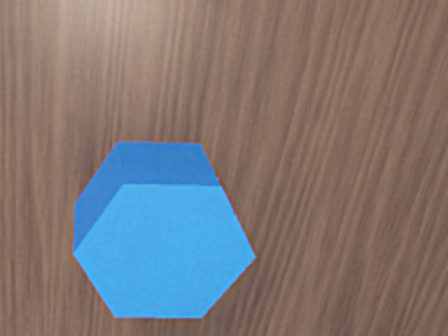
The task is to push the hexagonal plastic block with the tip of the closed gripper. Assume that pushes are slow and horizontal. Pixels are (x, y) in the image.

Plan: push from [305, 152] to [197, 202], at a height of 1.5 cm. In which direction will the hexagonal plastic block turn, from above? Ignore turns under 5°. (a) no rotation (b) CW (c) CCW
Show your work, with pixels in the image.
In the image, it goes mostly left.
The center of mass is at [158, 228]. Projected to the push's height, it's at [156, 220].
The push's line passes through the center of mass.
Pushing left, through the center of mass, slides it with almost no turn.
Answer: a
